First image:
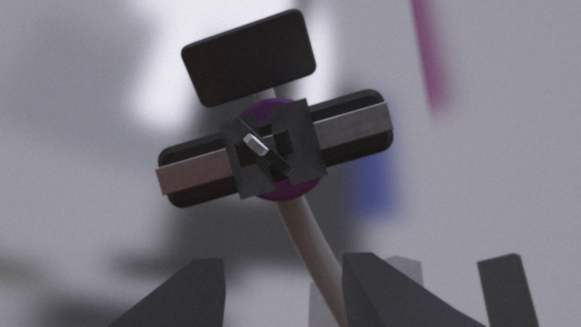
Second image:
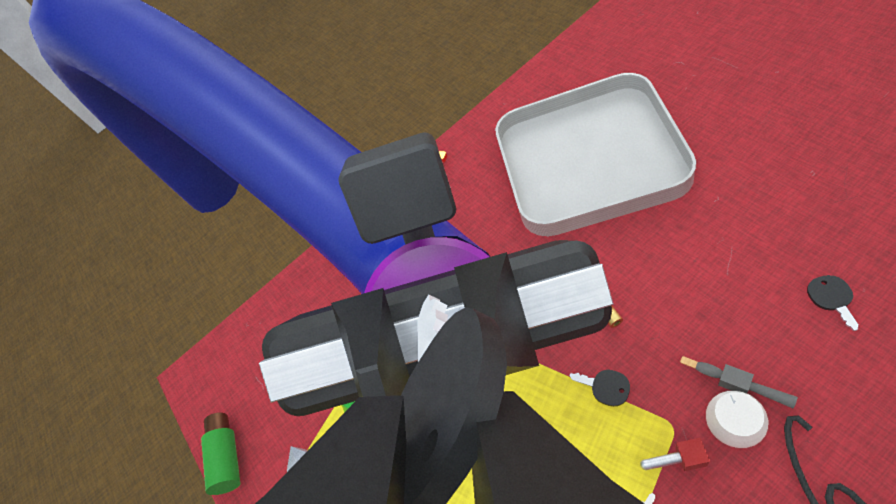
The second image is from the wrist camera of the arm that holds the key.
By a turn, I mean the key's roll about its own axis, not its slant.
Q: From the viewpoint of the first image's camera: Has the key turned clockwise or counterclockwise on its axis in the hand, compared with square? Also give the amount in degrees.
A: Counterclockwise, 31°
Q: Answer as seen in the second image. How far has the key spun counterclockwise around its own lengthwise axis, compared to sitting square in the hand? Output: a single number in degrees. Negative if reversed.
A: -31
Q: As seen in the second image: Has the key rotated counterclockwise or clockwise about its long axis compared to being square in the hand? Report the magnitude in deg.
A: Clockwise, 31°
